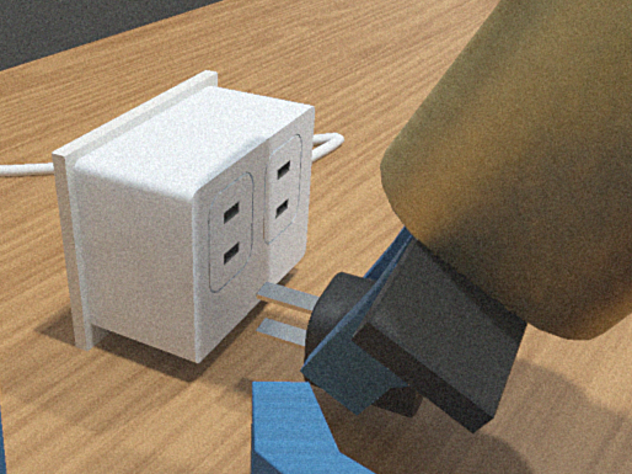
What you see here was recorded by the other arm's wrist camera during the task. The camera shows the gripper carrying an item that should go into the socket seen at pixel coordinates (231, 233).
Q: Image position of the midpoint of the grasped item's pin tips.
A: (260, 308)

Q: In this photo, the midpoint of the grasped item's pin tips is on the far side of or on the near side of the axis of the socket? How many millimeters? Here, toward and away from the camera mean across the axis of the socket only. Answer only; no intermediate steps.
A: far side, 5 mm

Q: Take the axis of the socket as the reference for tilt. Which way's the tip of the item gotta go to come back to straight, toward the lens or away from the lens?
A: Away

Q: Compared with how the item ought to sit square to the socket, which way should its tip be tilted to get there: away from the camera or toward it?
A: Away from the camera

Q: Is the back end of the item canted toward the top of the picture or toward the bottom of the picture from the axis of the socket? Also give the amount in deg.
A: up, 1 degree

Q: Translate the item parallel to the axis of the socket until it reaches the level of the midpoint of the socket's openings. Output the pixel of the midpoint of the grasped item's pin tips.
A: (221, 295)

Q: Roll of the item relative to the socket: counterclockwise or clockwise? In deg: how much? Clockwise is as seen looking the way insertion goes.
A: counterclockwise, 4 degrees

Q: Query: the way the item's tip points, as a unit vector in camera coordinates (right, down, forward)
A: [-0.89, -0.27, 0.38]

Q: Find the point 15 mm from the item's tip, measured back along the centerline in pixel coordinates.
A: (311, 323)

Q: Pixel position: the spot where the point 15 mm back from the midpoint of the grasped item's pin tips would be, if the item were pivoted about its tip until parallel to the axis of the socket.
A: (309, 324)
